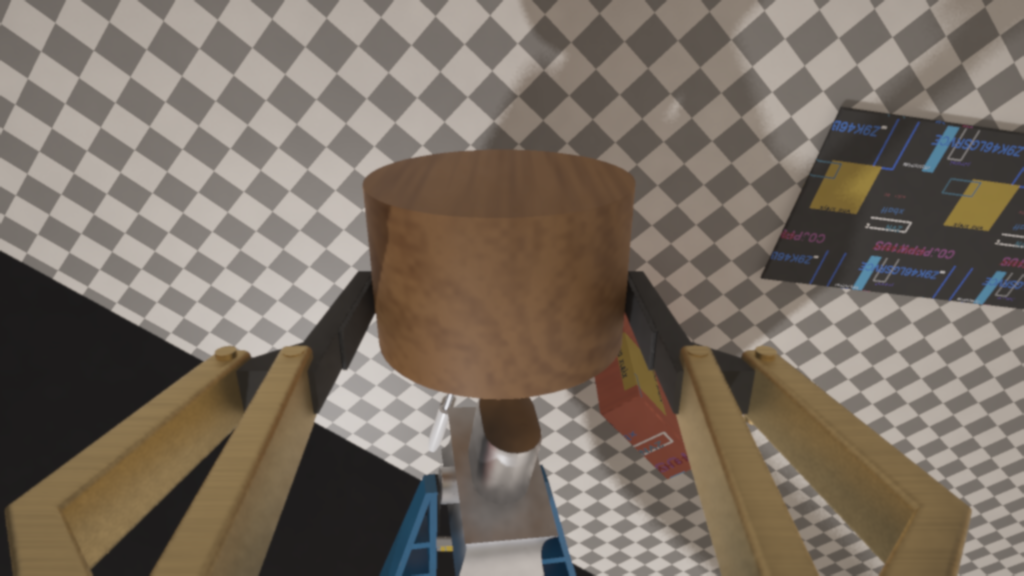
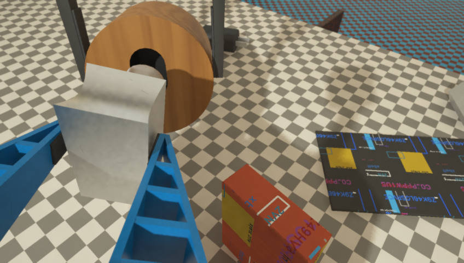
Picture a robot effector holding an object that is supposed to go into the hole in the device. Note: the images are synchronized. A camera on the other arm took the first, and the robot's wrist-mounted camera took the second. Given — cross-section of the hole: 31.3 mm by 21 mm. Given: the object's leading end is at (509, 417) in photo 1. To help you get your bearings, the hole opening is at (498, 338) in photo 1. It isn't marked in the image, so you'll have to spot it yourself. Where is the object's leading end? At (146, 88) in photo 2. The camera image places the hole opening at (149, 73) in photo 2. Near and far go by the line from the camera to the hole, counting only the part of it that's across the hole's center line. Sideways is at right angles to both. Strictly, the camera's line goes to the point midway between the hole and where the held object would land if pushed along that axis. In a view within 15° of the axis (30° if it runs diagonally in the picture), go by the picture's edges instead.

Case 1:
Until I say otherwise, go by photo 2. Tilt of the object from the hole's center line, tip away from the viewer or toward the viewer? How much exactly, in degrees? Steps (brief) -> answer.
Tip at (146, 88)
50 mm back along its center line: (110, 163)
If it were straight, that would be at (124, 143)
The difference has a component of 26.4 px away from the viewer
At about 2.03 px/mm, that's 26.4 / 2.03 = 13.0 mm
Its back end leans asin(13.0 / 50) = 15° that way, so its tip points toward the viewer
Final answer: 15° toward
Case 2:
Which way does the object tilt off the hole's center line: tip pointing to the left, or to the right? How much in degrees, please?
2° right
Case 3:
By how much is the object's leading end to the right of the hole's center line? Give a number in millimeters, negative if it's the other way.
1.5
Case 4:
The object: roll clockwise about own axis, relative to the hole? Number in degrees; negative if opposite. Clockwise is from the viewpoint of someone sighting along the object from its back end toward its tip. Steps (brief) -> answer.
Across its tip, its midline runs from (127, 84) to (164, 92)
Matched to the hole, that would run from (128, 87) to (164, 89)
So it's rolled about 12° clockwise
Final answer: 12
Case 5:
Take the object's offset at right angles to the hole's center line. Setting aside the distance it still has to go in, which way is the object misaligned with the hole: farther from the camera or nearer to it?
Nearer
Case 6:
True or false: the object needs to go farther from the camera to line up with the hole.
True
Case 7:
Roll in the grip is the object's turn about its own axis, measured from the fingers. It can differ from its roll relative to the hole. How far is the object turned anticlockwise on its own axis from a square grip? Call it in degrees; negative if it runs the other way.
0
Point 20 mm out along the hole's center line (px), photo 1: (499, 391)
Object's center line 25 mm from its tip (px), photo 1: (498, 465)
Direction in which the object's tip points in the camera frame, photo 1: [0.16, -0.79, -0.59]
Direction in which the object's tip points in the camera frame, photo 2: [0.08, -0.70, 0.71]
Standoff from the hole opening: 28.3 mm
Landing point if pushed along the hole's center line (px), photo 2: (154, 68)
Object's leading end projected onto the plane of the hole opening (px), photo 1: (509, 342)
